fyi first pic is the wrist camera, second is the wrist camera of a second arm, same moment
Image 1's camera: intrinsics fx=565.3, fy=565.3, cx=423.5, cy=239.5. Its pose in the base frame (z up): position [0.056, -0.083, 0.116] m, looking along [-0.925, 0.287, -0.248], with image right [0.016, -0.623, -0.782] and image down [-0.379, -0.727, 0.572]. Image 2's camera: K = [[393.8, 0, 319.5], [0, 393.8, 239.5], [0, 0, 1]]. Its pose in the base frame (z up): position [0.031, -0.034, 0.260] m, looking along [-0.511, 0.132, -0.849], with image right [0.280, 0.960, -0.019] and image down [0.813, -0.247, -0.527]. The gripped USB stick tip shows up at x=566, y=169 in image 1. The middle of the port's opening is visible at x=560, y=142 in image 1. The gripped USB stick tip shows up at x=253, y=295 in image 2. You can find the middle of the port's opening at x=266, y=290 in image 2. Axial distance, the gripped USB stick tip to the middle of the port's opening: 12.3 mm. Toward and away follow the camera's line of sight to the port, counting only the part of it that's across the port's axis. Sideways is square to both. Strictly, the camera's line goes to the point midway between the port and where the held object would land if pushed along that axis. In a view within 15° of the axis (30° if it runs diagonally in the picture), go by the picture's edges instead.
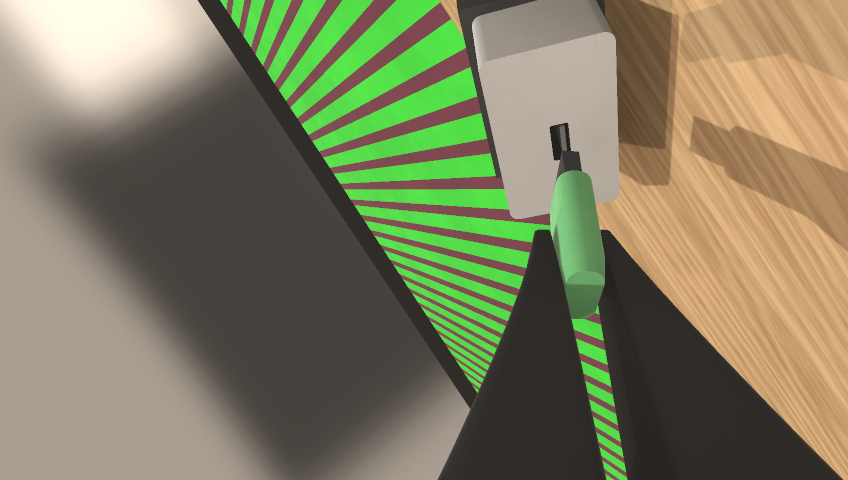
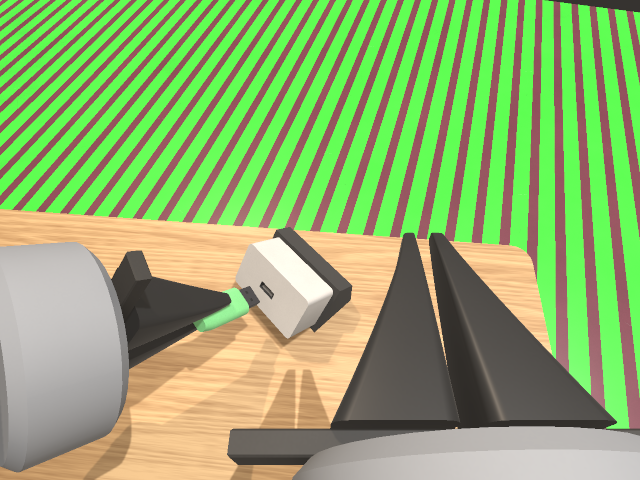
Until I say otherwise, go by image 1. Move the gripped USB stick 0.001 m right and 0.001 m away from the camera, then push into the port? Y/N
No. Swing the gripped USB stick's rear end 5° right and 6° away from the camera, pivoting on its tip. Roll it 15° counterclockwise, as seen from its rear end. Then make that move, and guide it straight in.

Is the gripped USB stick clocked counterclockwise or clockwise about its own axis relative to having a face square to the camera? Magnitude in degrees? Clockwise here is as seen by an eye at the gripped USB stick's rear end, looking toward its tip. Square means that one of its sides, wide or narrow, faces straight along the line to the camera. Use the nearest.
Clockwise, 15°
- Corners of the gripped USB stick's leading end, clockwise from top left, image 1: x=561, y=149, x=579, y=151, x=571, y=187, x=554, y=186
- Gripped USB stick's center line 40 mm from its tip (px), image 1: x=579, y=278
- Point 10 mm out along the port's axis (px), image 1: x=567, y=164
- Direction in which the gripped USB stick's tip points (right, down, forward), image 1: [0.11, -0.68, 0.72]
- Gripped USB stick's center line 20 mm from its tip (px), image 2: x=230, y=304
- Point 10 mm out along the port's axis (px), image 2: x=255, y=294
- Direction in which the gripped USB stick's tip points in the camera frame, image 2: [0.51, -0.14, 0.85]
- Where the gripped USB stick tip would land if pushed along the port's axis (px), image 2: x=267, y=290
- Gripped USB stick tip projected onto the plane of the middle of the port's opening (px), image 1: x=558, y=141
